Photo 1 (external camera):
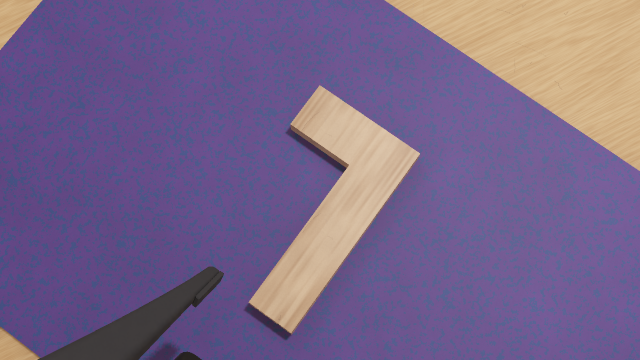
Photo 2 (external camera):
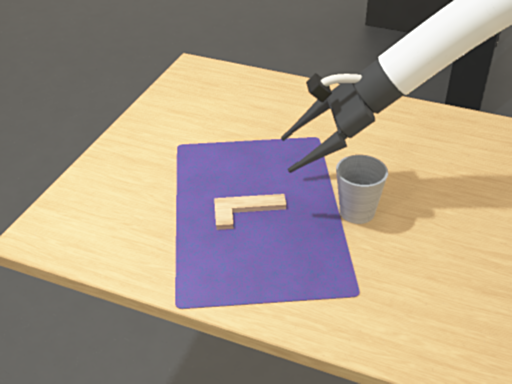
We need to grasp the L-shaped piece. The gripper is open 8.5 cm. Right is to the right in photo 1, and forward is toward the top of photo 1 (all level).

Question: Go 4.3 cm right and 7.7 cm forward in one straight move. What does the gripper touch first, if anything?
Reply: Nothing
